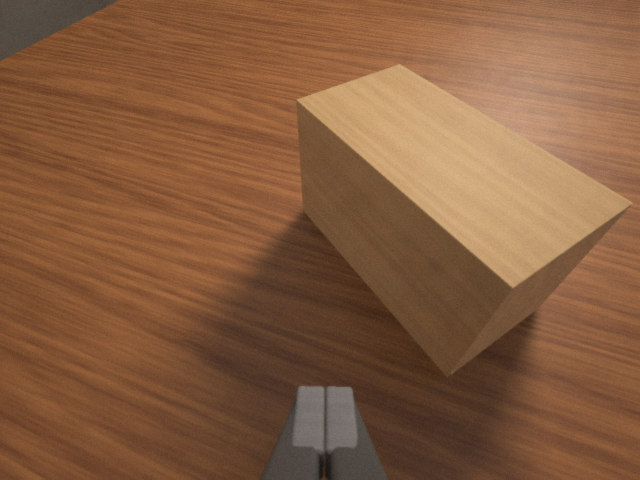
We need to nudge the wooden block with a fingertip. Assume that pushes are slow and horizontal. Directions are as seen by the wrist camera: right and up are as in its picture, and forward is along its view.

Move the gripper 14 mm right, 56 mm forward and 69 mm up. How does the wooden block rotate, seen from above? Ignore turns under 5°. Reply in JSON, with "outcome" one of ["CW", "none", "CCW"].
{"outcome": "CW"}
